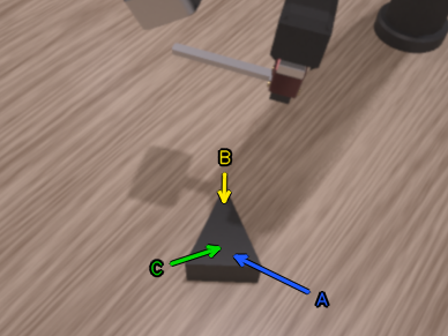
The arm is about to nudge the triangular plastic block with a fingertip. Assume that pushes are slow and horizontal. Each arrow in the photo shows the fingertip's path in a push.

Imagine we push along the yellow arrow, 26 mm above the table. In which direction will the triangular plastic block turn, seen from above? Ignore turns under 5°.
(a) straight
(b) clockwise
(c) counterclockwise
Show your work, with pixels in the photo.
The push goes from (224, 174) to (224, 201).
In the photo, it goes mostly down.
The center of mass is at (223, 245).
The push's line passes through the center of mass.
Pushing down, through the center of mass, slides it with almost no turn.
Answer: a
